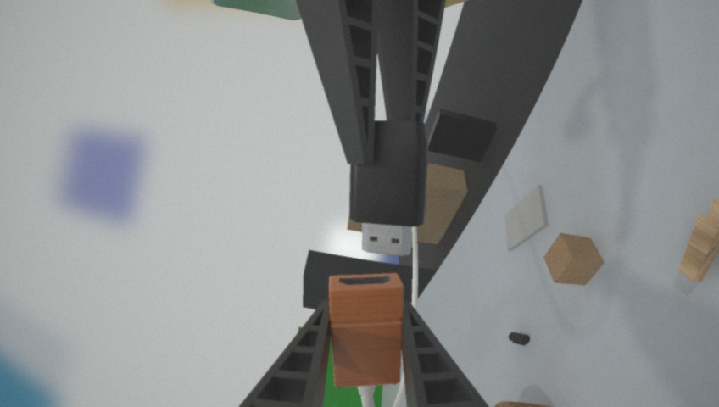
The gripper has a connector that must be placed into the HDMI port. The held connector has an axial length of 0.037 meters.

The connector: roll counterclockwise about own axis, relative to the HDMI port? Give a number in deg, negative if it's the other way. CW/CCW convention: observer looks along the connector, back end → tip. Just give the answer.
-20
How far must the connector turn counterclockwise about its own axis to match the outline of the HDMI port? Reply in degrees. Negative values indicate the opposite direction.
20
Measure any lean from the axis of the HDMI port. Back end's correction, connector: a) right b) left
b
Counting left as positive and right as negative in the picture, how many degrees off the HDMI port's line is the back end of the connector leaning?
-2°
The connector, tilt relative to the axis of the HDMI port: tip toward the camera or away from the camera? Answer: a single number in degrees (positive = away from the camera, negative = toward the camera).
1
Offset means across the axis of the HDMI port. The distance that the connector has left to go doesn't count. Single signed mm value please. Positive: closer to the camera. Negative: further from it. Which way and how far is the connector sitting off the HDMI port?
-2.7
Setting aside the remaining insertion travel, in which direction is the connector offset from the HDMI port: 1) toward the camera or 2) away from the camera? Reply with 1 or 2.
2
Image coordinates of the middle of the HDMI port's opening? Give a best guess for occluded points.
(365, 280)
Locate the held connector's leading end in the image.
(385, 252)
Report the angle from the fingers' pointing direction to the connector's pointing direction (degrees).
4 degrees
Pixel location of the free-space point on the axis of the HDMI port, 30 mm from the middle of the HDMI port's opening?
(363, 174)
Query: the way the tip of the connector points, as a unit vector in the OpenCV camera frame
[-0.03, 0.99, 0.14]
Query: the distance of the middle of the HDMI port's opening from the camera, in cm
9.4 cm
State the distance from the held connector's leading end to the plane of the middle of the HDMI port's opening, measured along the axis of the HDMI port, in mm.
7.7 mm
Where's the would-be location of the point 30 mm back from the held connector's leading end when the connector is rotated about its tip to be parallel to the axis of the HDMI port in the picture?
(384, 146)
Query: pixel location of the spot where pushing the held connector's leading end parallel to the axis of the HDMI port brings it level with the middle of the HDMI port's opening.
(385, 277)
